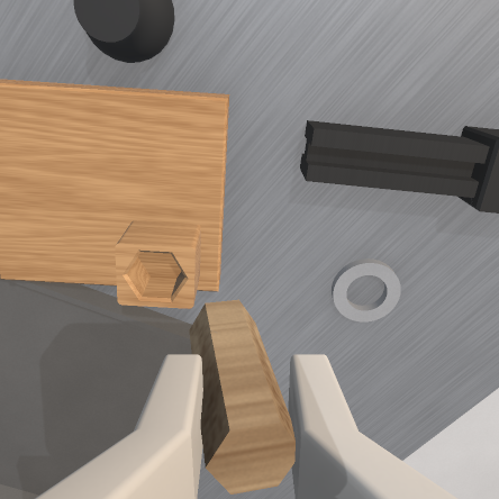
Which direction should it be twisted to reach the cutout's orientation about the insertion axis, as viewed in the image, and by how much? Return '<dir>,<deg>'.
clockwise,4
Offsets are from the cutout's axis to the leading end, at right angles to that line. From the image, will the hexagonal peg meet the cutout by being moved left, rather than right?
Yes
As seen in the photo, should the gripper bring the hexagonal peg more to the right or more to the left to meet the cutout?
It should bring it more to the left.
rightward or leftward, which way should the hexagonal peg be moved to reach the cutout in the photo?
leftward
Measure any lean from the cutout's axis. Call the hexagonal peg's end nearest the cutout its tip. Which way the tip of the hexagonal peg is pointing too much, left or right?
It points too much to the left.
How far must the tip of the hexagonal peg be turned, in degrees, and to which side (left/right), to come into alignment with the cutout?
11 degrees, right
